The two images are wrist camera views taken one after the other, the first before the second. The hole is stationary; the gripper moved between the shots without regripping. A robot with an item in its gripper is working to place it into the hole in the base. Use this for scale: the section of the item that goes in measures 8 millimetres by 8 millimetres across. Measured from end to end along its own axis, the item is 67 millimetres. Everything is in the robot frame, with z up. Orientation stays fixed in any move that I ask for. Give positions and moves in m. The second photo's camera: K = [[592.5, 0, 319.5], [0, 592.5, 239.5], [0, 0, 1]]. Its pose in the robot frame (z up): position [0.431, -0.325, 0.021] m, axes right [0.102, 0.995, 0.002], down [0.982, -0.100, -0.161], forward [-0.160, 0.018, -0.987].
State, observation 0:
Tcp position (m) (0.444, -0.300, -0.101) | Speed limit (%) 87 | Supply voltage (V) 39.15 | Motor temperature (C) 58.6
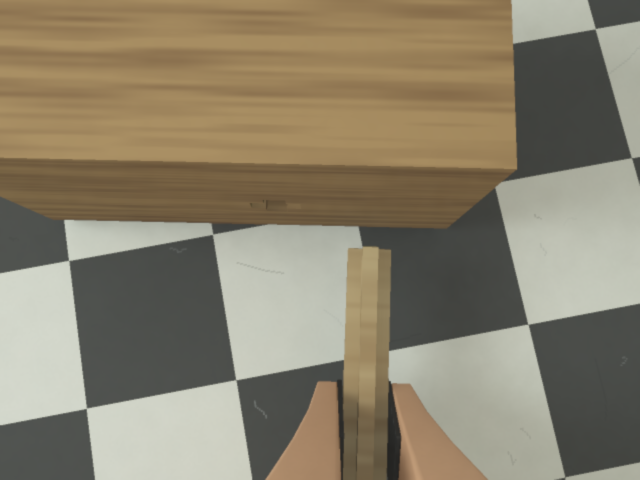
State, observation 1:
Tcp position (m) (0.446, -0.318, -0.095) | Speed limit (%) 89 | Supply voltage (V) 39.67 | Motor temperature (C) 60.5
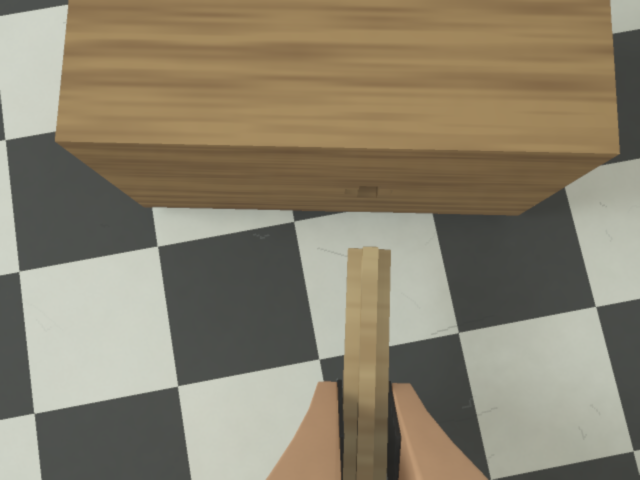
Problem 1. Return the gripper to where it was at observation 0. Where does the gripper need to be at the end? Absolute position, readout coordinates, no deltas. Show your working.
Now at (0.446, -0.318, -0.095)
Move by (-0.002, 0.018, -0.006)
x: 0.446 - 0.002 = 0.444
y: -0.318 + 0.018 = -0.300
z: -0.095 - 0.006 = -0.101
Final answer: (0.444, -0.300, -0.101)
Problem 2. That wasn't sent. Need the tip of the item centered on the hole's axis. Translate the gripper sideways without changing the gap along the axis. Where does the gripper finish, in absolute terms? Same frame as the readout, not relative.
(0.446, -0.318, -0.096)
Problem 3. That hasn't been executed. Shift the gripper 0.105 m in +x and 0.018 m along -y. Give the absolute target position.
(0.551, -0.336, -0.095)
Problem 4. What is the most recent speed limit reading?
89%
